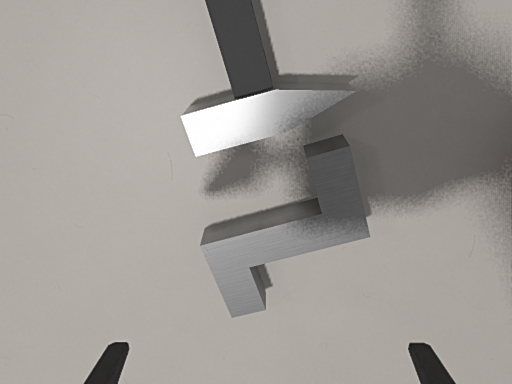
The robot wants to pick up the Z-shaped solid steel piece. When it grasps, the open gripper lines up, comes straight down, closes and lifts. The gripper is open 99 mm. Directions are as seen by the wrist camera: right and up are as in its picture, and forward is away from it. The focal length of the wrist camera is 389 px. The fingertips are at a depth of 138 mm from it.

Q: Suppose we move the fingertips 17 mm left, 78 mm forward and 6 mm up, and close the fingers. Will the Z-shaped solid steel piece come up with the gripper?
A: No.

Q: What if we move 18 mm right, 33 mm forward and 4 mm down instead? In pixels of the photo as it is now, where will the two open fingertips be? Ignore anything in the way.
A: (194, 326) and (420, 326)

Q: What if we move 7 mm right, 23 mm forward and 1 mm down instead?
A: (164, 327) and (404, 327)

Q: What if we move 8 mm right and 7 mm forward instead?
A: (156, 338) and (421, 338)

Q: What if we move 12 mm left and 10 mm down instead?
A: (94, 374) and (373, 375)

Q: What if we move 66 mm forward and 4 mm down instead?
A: (169, 303) and (358, 303)
